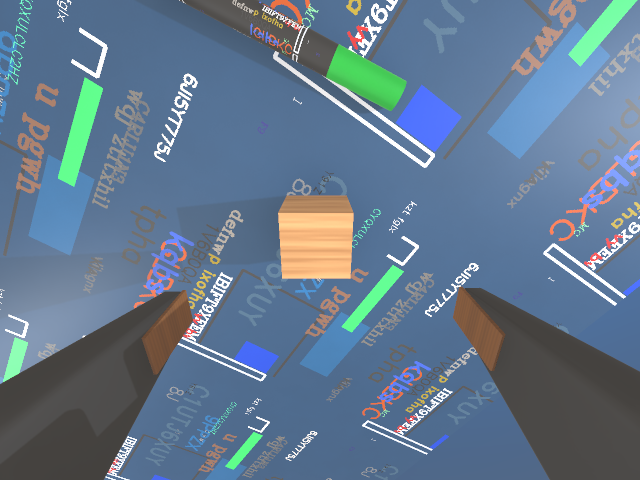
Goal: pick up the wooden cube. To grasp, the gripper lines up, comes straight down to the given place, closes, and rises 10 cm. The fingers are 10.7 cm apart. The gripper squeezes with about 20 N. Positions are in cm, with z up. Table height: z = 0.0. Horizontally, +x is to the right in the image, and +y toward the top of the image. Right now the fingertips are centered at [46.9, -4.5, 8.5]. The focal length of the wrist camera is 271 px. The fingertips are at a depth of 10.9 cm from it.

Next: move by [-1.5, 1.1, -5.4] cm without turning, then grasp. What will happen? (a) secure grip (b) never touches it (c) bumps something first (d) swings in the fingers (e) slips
a

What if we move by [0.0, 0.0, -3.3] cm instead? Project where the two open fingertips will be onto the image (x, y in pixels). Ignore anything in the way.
[218, 266] and [425, 264]

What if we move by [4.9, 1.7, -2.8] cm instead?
[313, 239] and [540, 236]

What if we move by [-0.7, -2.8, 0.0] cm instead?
[185, 357] and [427, 355]

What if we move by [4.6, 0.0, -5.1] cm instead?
[309, 251] and [494, 249]
